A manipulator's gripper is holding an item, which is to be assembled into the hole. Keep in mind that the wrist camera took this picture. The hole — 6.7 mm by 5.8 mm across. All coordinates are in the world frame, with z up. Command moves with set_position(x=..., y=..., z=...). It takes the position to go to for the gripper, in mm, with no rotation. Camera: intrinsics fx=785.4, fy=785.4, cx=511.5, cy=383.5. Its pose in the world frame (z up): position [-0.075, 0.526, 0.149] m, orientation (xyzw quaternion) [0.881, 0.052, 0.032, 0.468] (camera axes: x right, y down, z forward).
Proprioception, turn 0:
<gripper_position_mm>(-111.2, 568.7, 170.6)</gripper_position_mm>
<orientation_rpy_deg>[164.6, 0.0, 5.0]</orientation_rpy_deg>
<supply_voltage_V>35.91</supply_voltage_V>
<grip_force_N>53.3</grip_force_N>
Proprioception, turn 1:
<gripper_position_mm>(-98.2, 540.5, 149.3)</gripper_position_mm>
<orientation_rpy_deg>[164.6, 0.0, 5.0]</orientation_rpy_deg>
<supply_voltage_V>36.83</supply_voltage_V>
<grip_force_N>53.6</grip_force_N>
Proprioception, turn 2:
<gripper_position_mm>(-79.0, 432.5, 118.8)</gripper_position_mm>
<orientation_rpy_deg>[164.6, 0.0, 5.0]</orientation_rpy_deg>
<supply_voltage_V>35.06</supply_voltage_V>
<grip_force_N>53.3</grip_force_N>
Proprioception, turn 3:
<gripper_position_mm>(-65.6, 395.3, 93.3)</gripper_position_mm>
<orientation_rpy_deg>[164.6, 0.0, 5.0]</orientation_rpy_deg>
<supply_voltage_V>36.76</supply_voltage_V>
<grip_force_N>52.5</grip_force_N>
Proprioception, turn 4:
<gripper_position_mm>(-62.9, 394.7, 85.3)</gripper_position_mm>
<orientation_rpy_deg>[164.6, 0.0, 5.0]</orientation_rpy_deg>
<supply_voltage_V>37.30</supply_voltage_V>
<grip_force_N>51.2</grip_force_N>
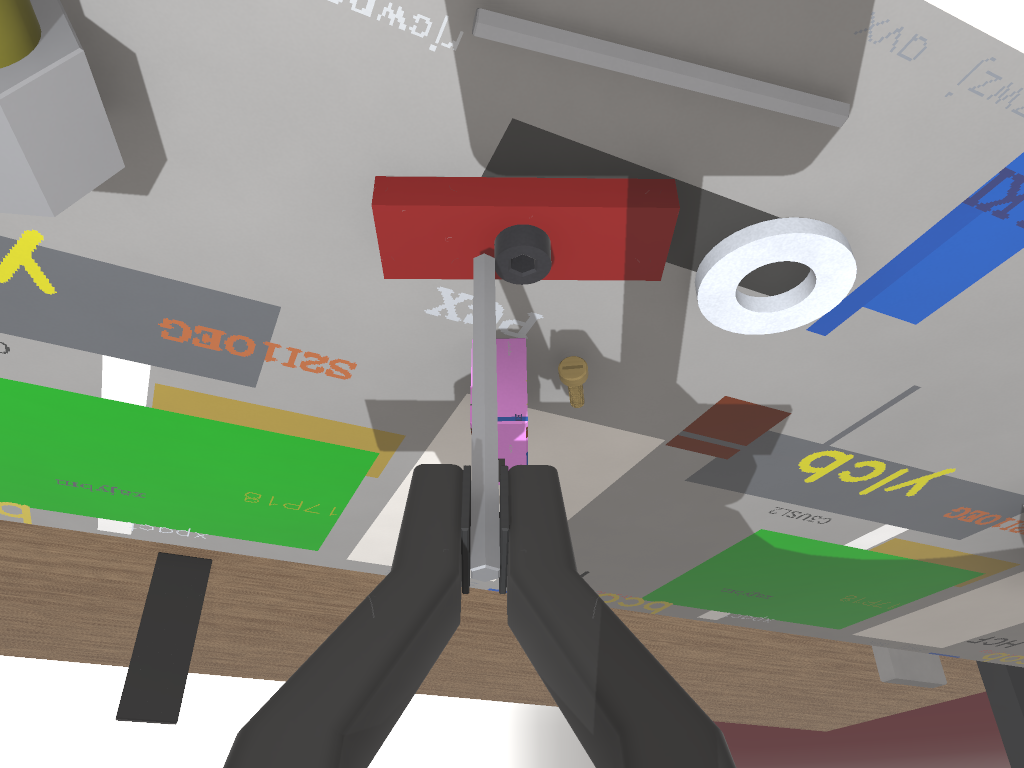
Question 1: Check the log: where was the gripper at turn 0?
(-111.2, 568.7, 170.6)
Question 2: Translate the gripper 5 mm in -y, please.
set_position(x=-62.9, y=389.7, z=85.3)
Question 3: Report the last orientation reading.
[164.6, 0.0, 5.0]
